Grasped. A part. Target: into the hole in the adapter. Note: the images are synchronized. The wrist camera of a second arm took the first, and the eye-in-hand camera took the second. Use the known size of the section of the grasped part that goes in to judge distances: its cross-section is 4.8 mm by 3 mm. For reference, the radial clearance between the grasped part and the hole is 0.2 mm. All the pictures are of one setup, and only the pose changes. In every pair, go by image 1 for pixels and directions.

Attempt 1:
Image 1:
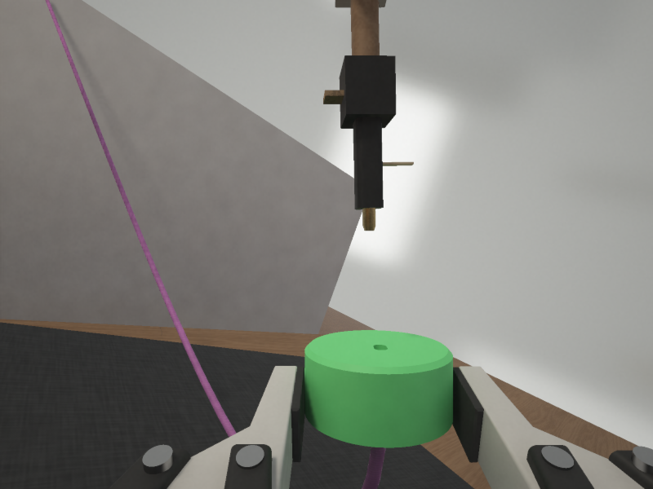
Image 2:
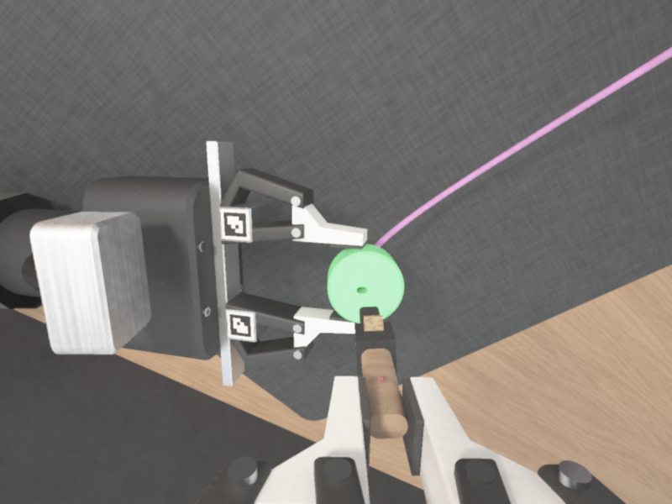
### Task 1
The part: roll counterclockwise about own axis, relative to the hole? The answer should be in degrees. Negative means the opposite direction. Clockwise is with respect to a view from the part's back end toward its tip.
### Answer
4
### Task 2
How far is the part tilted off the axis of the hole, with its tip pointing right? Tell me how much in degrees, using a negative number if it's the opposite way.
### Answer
1
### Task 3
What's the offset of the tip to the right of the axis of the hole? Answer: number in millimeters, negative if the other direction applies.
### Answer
-2.7
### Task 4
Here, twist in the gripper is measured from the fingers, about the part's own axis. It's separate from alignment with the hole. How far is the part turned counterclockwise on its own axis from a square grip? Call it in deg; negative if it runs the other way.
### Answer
4
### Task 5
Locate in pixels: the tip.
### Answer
(369,231)
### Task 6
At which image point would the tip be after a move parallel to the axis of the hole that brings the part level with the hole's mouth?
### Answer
(369,347)

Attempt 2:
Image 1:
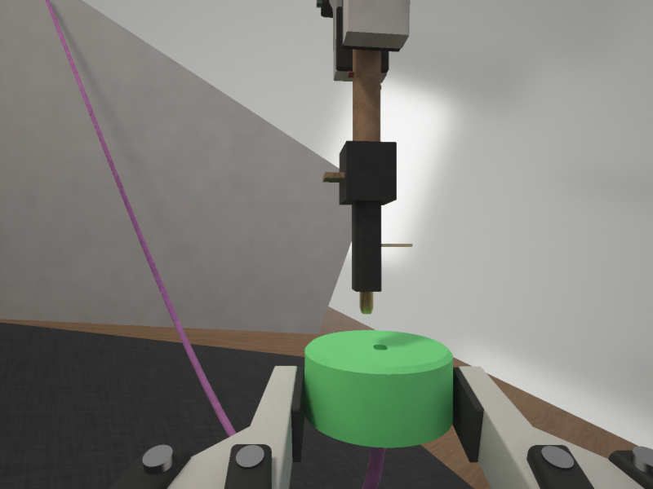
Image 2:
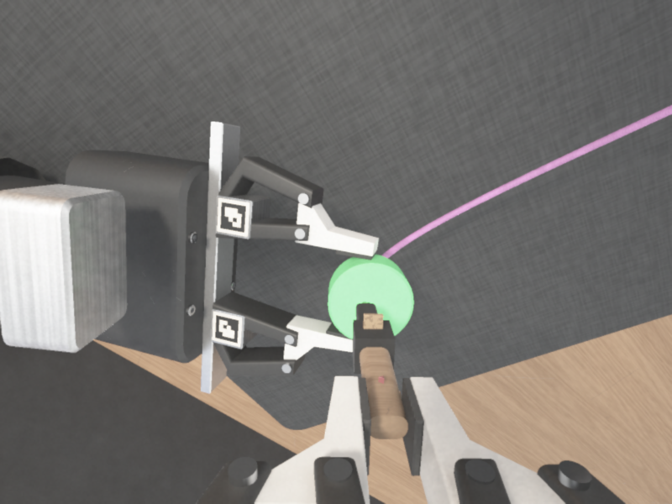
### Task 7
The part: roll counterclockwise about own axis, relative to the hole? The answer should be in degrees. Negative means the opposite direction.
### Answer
6
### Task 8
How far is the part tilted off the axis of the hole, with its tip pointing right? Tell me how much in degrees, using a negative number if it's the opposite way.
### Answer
0
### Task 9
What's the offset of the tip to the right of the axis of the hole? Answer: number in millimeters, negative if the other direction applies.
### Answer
-3.4
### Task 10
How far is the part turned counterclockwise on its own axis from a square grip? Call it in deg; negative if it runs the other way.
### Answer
0
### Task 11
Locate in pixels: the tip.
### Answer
(366,312)
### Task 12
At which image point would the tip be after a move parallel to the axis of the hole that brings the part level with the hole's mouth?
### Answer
(366,349)

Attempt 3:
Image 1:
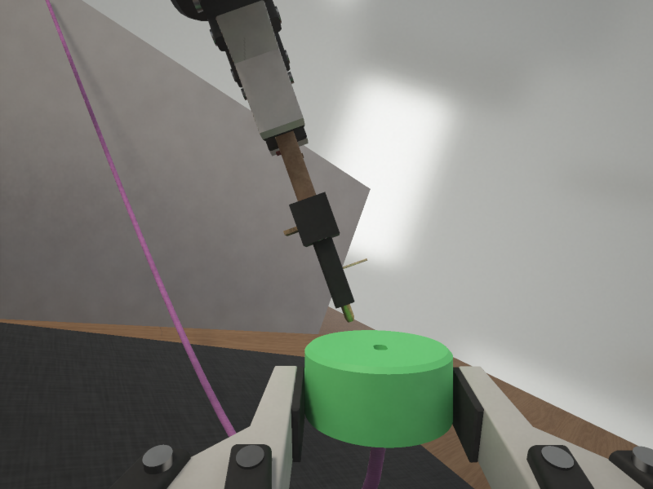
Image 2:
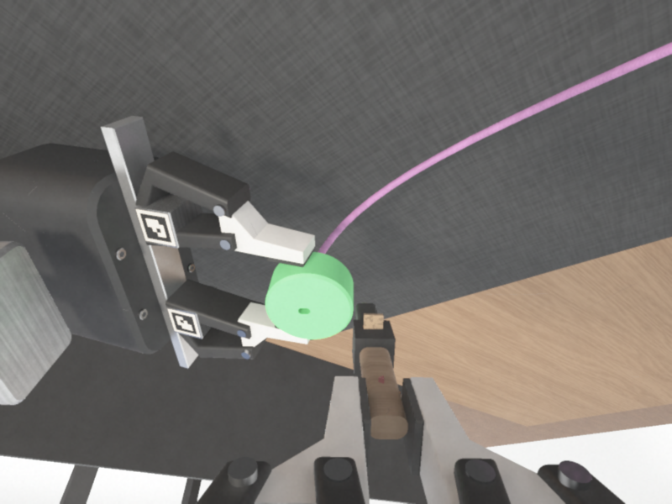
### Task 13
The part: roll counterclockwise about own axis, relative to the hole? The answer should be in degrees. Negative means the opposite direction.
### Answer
0
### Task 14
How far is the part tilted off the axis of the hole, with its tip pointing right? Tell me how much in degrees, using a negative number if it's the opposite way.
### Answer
20
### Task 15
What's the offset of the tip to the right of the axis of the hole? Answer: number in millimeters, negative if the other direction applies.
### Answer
-8.0
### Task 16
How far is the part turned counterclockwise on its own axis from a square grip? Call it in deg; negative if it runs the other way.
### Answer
0
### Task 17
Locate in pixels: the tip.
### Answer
(350,320)
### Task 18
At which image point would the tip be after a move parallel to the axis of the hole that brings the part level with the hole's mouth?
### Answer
(350,326)
